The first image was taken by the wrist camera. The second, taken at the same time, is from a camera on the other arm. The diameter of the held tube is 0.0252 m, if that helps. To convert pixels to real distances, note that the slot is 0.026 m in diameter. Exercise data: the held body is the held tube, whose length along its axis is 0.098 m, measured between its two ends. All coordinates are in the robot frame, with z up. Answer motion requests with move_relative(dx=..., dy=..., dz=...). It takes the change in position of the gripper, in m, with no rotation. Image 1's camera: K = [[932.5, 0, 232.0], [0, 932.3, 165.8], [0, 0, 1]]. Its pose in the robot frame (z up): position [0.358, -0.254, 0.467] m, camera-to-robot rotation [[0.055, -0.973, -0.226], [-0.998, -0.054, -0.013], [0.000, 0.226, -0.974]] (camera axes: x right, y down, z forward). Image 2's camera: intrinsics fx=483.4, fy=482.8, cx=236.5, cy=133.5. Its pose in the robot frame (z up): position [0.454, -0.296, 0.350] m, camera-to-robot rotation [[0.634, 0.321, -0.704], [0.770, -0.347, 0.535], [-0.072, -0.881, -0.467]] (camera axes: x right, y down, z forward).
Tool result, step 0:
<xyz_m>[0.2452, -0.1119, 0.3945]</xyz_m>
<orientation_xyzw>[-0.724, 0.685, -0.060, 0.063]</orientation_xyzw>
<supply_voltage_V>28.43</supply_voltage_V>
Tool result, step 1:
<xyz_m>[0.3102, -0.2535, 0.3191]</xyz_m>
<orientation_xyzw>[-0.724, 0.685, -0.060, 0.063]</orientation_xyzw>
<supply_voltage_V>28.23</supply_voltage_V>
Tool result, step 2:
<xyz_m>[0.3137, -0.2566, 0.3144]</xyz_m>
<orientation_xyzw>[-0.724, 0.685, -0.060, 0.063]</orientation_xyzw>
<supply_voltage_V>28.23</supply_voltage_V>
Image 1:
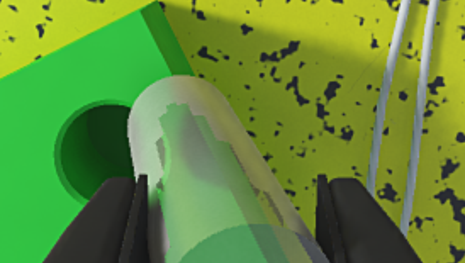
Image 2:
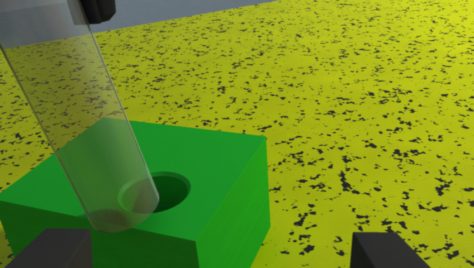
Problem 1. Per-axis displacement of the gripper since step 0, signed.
[0.0685, -0.1447, -0.0801]
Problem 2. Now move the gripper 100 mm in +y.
move_relative(dx=0.0000, dy=0.1000, dz=0.0000)
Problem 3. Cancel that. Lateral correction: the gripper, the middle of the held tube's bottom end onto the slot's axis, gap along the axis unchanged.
move_relative(dx=-0.0096, dy=0.0166, dz=0.0000)
